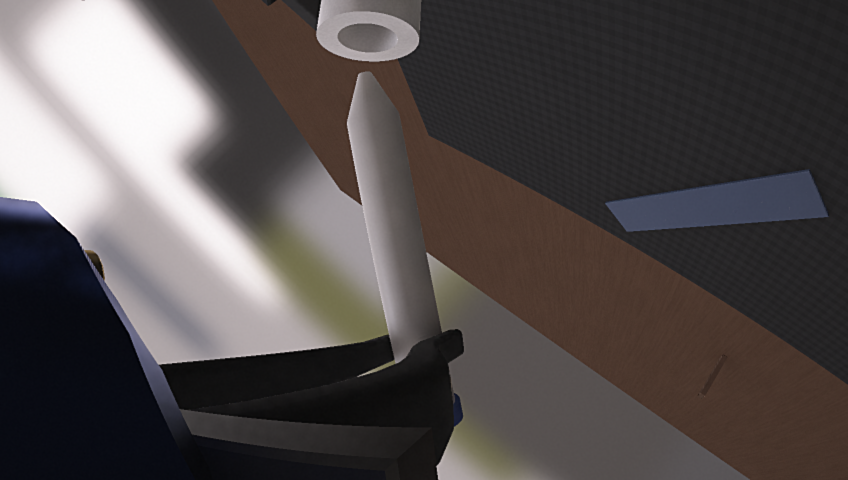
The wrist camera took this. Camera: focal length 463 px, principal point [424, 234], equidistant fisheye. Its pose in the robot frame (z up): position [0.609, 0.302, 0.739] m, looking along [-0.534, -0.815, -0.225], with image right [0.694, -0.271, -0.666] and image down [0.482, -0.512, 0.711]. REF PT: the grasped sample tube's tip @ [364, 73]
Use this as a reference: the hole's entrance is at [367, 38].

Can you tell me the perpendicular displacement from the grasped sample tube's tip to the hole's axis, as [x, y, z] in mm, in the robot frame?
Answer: [0.3, 0.7, 0.2]
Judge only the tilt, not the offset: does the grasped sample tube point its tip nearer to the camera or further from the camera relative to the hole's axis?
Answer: nearer
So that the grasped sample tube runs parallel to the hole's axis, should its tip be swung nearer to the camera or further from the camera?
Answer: further
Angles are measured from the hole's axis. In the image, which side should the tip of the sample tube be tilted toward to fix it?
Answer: Right
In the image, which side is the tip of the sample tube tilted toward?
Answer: Left
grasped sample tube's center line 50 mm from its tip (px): [395, 233]
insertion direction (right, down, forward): [0.04, -0.99, 0.10]
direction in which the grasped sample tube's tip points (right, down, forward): [-0.19, -0.98, -0.07]
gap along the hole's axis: 12.2 mm
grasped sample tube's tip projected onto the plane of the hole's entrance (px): [368, 39]
